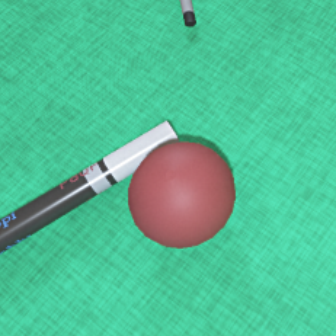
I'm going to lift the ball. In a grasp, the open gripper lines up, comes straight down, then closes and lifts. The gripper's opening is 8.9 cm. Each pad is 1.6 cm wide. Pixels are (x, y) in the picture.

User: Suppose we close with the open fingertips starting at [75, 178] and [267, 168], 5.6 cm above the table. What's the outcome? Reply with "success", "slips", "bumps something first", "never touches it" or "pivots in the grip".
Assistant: never touches it
